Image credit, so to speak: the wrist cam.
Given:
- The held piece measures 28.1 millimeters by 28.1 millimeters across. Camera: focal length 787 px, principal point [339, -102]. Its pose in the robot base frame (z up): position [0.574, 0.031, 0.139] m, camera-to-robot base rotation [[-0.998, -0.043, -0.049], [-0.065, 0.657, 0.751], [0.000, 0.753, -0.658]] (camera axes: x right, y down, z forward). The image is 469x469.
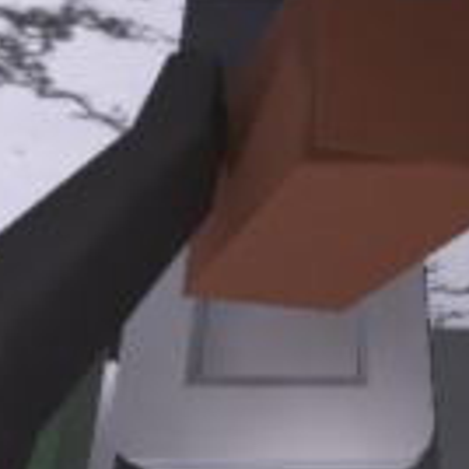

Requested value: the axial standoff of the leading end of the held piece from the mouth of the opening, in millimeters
31.8 mm
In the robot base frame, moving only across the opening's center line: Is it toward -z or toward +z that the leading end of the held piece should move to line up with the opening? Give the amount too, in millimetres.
+z, 2.7 mm
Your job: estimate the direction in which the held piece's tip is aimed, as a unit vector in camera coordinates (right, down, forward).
[-0.37, 0.61, 0.70]
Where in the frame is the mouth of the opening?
[281, 286]
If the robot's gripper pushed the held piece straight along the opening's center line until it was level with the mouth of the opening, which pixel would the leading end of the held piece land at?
[278, 273]
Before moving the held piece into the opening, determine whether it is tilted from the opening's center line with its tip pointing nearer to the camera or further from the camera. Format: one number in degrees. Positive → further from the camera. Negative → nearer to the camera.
6
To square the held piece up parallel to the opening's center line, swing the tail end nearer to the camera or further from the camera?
further
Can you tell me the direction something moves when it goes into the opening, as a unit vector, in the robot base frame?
[-0.07, 1.00, 0.00]
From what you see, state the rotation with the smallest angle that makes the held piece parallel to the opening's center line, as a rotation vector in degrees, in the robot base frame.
[0, 0, 22]
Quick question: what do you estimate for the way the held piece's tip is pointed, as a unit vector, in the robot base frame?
[0.31, 0.95, 0.00]
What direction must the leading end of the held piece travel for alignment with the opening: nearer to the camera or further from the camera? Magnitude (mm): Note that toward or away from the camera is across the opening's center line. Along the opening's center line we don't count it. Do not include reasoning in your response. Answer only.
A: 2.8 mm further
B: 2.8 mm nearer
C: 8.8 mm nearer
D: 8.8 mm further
B
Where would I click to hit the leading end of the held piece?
[268, 220]
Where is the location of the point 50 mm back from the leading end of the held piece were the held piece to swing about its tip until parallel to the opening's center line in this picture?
[242, 87]
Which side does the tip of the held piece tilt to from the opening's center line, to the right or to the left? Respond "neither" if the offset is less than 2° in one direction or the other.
left
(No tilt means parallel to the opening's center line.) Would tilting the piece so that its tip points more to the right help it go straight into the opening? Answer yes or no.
yes
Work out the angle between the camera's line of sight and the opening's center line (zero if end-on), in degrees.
15°
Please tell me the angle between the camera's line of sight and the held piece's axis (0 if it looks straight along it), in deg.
25°
